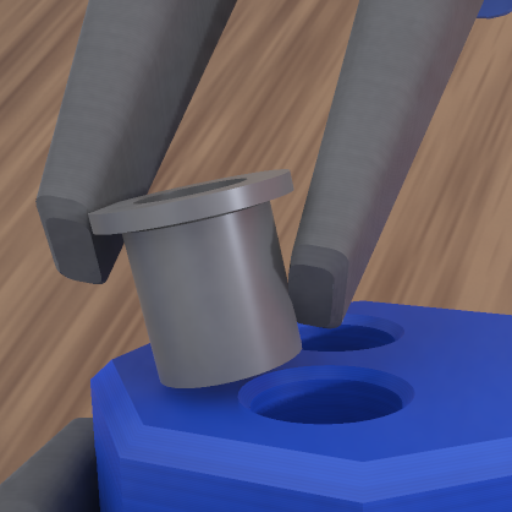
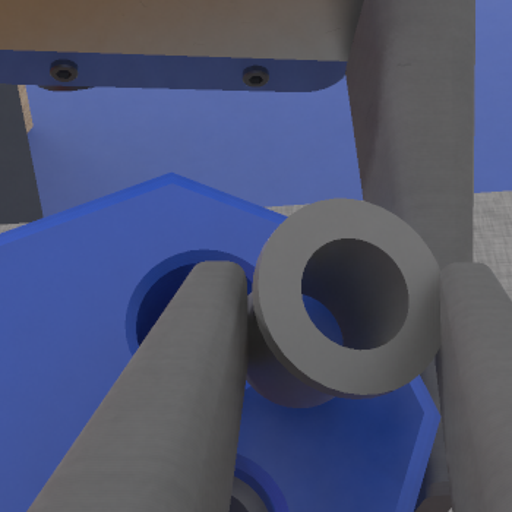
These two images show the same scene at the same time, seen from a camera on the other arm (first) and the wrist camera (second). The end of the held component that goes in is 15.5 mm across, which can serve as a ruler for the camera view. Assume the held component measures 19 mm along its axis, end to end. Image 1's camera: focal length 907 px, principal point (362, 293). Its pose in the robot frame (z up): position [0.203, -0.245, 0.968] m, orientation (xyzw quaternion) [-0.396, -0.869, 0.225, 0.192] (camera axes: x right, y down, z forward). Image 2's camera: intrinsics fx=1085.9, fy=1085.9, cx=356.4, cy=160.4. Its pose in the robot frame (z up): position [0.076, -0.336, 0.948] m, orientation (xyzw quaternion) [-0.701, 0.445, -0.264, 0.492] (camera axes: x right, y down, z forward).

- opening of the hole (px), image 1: (326, 391)
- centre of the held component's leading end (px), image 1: (231, 361)
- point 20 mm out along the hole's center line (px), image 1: (324, 200)
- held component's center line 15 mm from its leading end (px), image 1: (198, 225)
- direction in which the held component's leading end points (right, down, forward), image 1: [0.20, 0.96, 0.21]
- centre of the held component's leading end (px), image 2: (295, 341)
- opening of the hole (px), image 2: (205, 322)
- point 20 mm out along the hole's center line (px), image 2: (217, 264)
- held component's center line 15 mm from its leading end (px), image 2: (343, 303)
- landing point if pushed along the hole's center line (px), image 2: (293, 347)
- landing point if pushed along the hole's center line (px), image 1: (232, 382)

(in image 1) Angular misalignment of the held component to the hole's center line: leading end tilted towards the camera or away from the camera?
towards

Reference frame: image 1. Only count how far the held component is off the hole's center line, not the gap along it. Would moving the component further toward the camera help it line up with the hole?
Yes

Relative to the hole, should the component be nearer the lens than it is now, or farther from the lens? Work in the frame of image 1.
Nearer

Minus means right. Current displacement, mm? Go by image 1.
9.9 mm

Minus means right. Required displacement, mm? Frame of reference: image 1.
-9.9 mm

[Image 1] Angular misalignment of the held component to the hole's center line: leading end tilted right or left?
right

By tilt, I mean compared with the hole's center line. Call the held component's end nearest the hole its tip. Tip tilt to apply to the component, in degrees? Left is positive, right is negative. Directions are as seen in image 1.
+11°

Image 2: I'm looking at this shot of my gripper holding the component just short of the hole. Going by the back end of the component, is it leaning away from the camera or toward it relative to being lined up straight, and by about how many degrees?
Away from the camera, 3°

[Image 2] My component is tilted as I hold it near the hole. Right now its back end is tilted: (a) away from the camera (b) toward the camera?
a
